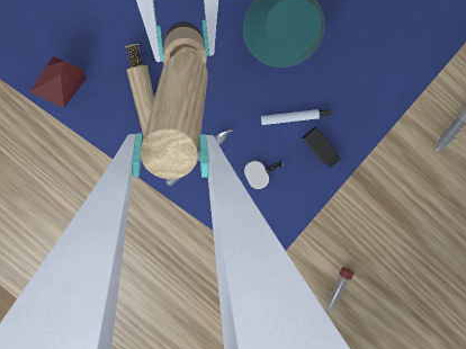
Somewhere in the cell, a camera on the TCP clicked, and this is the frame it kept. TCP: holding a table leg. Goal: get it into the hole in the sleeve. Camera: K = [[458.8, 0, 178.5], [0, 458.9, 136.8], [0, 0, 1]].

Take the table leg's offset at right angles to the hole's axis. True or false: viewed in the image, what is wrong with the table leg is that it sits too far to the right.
True
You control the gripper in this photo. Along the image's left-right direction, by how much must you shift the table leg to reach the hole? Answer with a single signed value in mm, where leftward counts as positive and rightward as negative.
+1.7 mm
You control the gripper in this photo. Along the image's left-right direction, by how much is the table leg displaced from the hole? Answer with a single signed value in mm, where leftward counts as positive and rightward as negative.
-1.7 mm
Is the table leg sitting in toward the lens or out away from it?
in
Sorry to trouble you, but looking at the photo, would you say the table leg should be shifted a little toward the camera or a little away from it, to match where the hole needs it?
away
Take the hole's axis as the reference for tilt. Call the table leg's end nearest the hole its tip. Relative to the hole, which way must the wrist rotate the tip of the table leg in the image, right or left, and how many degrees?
Left, 5 degrees
